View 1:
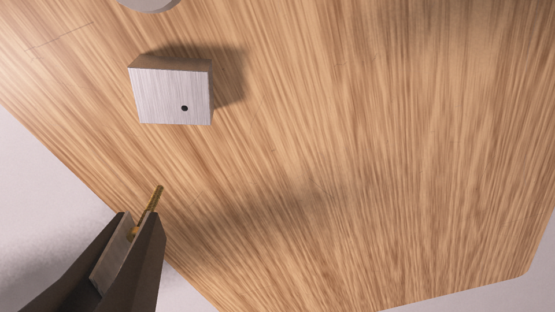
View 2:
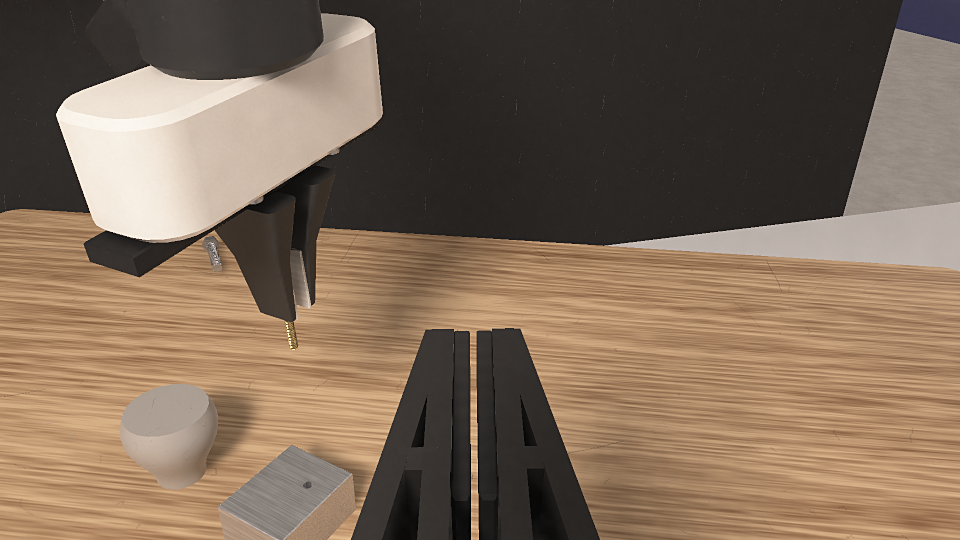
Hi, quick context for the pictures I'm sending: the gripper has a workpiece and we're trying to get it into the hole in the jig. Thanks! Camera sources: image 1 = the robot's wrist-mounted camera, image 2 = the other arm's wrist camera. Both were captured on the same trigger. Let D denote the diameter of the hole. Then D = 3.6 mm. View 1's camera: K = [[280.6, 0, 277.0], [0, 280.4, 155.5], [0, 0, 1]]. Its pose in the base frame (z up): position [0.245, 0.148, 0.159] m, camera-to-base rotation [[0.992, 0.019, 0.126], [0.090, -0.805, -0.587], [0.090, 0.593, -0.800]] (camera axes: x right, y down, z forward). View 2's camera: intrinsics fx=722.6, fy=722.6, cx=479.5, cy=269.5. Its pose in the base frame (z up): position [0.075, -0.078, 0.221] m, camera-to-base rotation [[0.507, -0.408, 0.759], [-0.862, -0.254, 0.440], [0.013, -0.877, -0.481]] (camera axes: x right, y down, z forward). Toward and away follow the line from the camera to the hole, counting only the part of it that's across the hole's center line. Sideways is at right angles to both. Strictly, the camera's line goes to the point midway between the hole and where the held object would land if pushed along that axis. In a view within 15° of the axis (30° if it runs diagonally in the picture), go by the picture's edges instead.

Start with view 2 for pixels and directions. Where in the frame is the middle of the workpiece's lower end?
(294, 347)
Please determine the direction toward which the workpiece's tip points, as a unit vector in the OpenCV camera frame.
[0.02, 0.84, 0.54]
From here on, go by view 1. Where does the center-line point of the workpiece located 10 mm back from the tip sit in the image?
(150, 208)
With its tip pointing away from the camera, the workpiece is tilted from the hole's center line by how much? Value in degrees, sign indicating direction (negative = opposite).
-2
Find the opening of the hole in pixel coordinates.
(184, 108)
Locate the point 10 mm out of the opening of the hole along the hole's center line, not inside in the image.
(181, 117)
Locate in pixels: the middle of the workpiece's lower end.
(160, 187)
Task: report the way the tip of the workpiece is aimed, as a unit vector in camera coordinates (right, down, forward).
[-0.01, -0.60, 0.80]
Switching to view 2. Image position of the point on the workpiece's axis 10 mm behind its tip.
(289, 323)
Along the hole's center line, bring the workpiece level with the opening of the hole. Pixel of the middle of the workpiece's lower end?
(312, 482)
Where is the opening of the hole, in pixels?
(308, 485)
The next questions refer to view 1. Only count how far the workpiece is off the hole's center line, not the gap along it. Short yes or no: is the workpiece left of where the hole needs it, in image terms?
No
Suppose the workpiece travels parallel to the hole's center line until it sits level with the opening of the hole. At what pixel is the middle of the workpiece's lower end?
(188, 109)
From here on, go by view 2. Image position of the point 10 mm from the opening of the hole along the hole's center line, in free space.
(305, 465)
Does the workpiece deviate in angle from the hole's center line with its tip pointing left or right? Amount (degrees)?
3° right
